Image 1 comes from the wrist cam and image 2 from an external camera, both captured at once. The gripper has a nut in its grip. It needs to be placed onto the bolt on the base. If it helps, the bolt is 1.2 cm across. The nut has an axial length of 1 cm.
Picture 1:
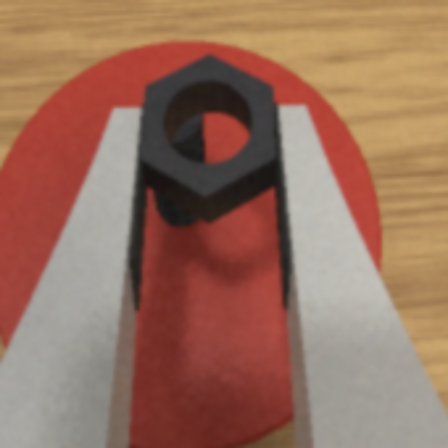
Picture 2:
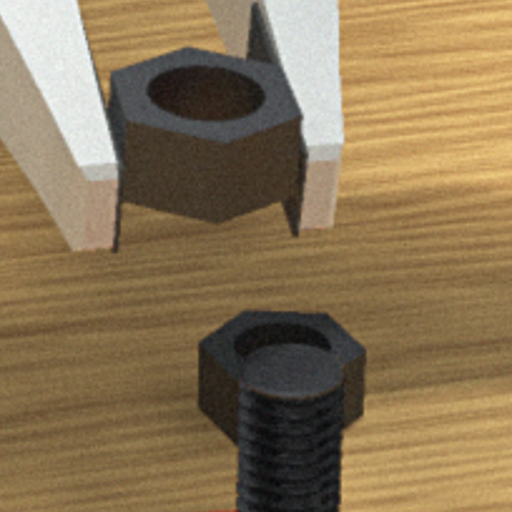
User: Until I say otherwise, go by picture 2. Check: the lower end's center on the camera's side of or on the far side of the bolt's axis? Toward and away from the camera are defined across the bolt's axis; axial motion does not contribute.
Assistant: Far side
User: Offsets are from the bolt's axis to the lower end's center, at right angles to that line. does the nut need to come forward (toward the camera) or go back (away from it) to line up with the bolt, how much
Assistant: forward, 11.8 mm
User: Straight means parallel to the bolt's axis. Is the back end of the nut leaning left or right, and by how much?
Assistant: Right, 3°
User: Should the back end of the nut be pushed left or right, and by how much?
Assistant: Left, 3°
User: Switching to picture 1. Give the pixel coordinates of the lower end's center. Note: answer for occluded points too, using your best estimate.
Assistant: (211,151)
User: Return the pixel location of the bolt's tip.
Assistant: (171,113)
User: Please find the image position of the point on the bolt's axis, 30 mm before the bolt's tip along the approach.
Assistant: (161,30)
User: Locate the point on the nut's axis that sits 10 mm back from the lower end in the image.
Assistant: (207,121)
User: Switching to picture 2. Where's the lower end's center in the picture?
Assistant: (200,175)
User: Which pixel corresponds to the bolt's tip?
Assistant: (292,367)
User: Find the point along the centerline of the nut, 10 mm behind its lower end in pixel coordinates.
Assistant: (206,94)
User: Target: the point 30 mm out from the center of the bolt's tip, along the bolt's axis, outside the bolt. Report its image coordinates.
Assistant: (298,118)
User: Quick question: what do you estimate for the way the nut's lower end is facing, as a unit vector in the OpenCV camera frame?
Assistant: [-0.07, 0.85, 0.52]
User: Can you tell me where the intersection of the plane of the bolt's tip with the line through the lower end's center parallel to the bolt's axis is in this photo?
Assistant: (198,314)
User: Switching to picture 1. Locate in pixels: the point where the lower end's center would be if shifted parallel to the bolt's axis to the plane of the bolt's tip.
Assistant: (212,191)
